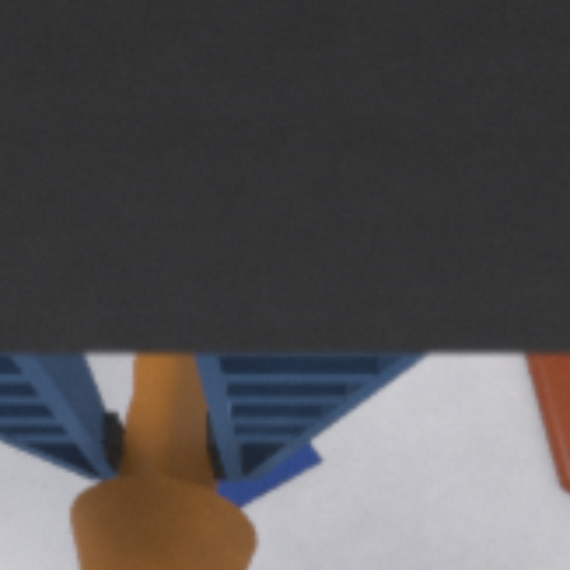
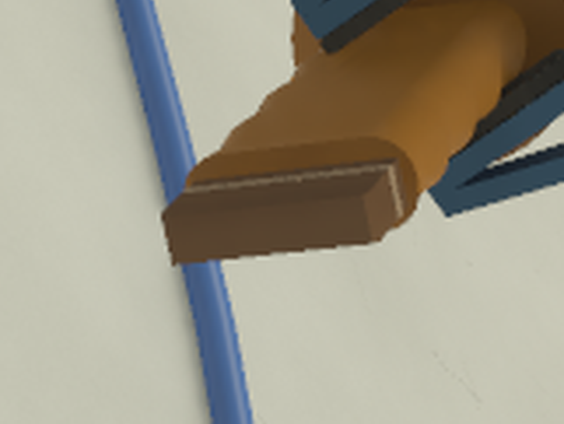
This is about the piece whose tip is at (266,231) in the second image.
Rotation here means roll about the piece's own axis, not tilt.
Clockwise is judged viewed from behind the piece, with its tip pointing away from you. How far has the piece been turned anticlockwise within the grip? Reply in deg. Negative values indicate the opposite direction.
+25
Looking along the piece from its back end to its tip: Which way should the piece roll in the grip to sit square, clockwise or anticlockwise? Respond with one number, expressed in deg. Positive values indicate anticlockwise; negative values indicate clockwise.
-25
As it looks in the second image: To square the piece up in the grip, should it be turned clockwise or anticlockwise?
Anticlockwise
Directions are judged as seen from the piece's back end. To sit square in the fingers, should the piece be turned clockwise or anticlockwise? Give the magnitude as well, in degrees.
Clockwise, 25°
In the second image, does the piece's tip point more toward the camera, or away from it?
Toward
